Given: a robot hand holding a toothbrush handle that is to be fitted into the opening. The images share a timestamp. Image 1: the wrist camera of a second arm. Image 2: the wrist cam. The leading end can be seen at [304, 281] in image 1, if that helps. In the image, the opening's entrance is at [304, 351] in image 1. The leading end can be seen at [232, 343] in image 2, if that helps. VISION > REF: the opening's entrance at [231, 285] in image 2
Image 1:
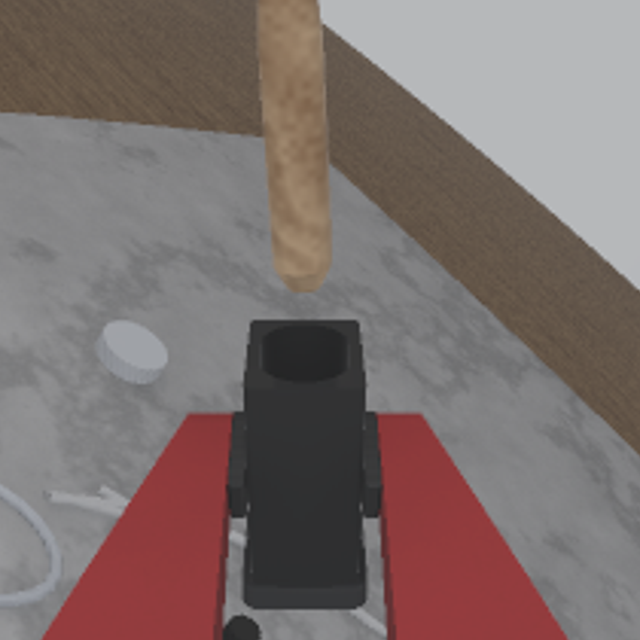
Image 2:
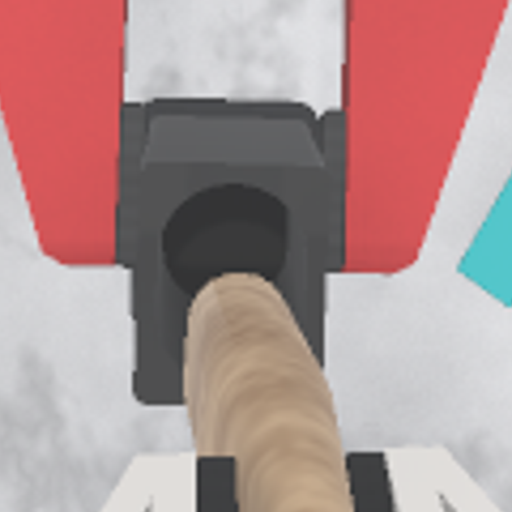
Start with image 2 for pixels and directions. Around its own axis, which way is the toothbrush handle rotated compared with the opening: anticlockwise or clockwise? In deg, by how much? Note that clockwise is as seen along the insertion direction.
2° clockwise

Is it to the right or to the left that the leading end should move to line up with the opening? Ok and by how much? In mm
0 mm

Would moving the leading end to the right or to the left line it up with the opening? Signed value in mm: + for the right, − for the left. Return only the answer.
0

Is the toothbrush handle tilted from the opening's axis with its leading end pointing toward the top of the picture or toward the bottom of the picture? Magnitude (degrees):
2° down

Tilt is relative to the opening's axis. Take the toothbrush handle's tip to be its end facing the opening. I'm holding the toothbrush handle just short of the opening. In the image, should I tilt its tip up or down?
Up

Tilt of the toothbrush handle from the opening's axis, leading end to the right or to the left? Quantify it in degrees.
3° left

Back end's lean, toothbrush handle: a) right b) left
a

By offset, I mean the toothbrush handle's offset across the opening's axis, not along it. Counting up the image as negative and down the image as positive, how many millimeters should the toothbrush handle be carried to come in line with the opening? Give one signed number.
-3 mm

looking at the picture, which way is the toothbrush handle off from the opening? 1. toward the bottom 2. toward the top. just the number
1
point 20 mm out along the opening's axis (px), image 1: [304, 224]
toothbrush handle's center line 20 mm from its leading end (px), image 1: [297, 150]
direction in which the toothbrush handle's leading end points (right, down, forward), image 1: [0.05, 0.89, 0.44]
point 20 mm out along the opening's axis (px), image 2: [236, 334]
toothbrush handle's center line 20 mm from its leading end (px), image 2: [251, 396]
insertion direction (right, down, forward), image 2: [-0.06, -0.03, 1.00]
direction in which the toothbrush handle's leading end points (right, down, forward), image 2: [-0.11, 0.00, 0.99]
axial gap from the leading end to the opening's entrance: 10 mm
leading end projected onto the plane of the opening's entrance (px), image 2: [230, 318]
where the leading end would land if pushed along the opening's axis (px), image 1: [304, 342]
